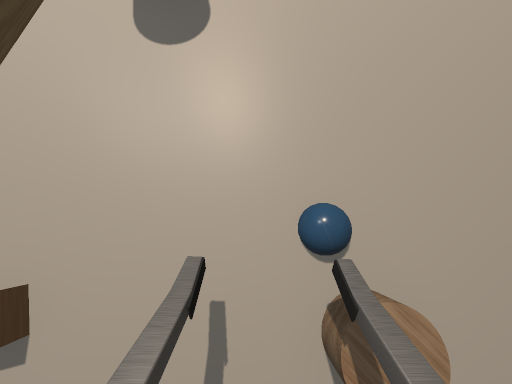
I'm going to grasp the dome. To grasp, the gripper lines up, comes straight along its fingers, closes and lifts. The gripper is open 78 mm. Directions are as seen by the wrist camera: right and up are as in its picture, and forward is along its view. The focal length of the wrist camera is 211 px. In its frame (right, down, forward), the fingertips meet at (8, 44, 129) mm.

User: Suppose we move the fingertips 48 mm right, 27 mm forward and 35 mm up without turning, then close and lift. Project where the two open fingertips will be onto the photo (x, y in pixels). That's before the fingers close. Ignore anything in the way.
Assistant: (279, 202) and (385, 204)

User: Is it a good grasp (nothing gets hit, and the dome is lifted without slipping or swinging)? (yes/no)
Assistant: no

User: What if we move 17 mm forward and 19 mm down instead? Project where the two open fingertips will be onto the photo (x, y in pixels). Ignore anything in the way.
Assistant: (211, 281) and (323, 283)

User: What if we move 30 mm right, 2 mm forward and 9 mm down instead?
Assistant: (254, 276) and (380, 278)
